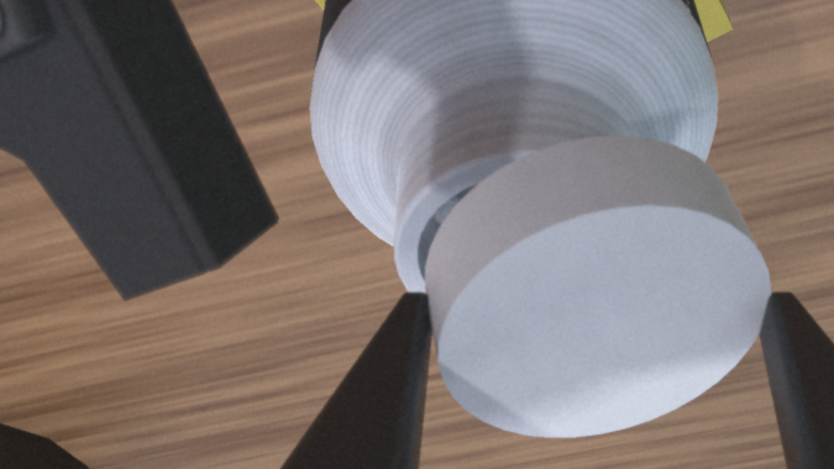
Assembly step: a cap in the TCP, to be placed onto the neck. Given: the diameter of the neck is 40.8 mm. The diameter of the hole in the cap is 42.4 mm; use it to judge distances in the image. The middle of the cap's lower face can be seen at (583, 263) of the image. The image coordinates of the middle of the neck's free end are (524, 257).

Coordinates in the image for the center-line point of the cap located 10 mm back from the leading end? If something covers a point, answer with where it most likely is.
(599, 313)
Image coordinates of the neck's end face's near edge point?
(512, 159)
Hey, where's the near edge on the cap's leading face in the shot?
(575, 138)
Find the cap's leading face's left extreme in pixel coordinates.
(426, 295)
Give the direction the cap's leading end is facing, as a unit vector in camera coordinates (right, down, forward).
[-0.20, -0.73, 0.66]
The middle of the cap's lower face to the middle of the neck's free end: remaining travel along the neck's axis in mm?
9.7 mm
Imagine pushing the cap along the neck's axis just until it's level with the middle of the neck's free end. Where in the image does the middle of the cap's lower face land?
(577, 218)
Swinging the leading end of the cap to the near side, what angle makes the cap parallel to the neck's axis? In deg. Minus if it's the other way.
-1
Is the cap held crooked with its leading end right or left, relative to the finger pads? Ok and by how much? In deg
12 degrees left
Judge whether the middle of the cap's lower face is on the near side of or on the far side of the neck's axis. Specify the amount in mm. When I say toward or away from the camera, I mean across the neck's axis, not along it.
7.1 mm to the near side
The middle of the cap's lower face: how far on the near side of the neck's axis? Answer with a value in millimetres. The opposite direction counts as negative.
7.1
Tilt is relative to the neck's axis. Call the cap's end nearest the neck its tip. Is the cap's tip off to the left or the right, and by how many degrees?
The left, 8°
